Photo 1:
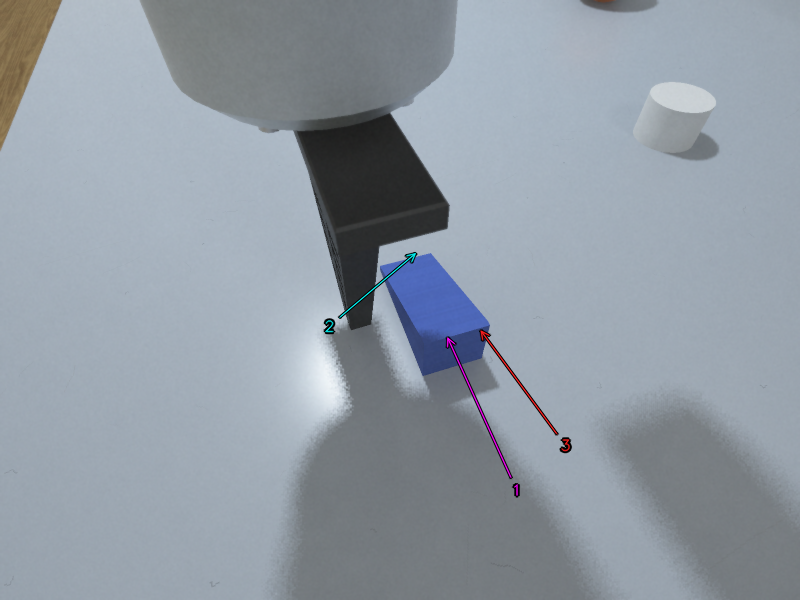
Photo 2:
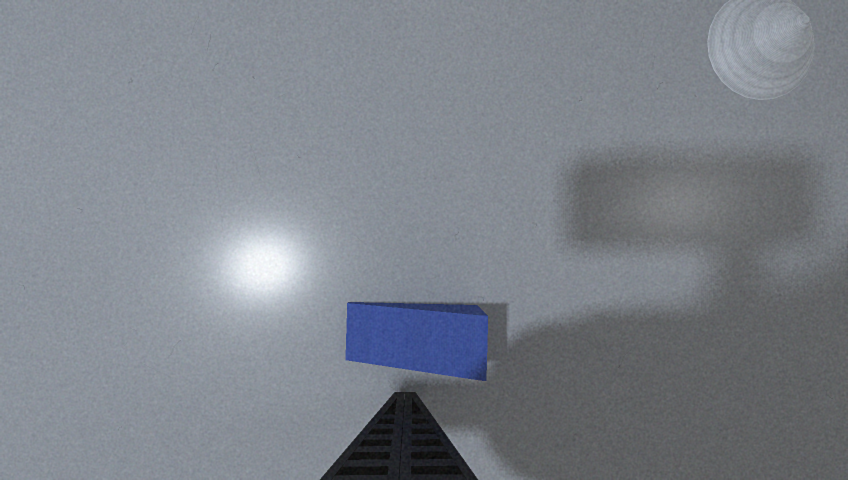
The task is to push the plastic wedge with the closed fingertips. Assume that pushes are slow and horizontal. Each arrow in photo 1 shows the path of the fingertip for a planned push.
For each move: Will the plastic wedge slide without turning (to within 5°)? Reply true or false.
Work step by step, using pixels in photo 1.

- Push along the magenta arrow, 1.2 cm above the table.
Center of mass: [433, 312]
Path: [510, 477] to [447, 338]
The line of the push goes through the center of mass.
That leaves almost no lever to turn it.
Answer: true
